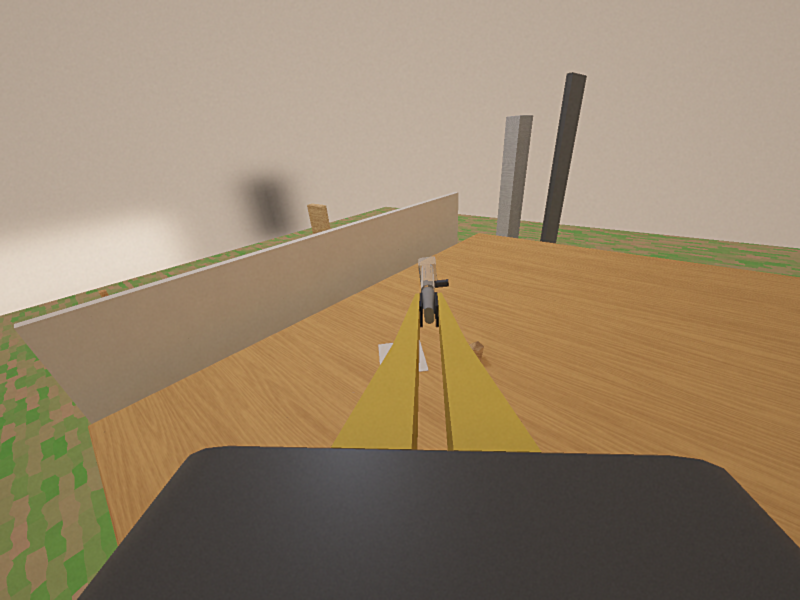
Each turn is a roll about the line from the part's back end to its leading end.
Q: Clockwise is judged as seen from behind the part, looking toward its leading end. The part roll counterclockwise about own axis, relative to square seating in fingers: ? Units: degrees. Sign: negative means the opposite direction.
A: 5
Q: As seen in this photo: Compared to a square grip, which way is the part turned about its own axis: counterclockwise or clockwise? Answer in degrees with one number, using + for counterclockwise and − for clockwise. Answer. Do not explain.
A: 5
